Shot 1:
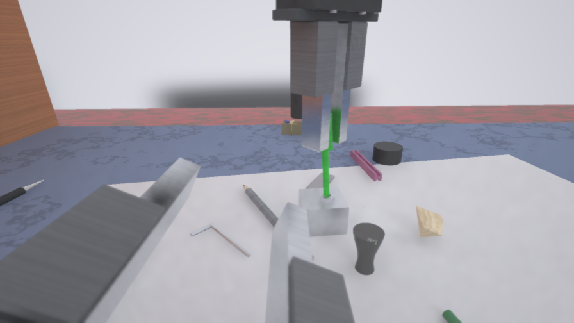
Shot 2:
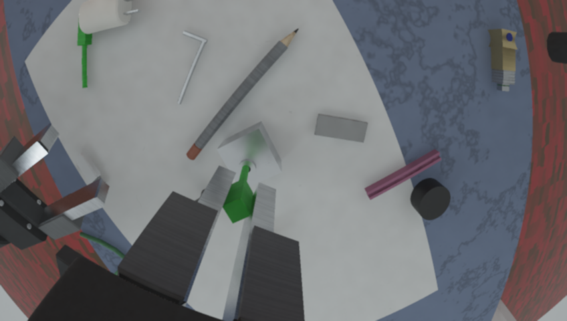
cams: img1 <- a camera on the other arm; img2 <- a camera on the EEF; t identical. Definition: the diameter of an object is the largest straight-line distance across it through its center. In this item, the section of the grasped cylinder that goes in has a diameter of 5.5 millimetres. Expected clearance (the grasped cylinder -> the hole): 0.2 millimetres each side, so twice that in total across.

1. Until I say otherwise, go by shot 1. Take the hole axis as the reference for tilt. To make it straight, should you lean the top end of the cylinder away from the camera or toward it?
toward
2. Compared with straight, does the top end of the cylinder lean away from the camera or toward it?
away
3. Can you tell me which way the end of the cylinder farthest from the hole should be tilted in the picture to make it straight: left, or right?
Right
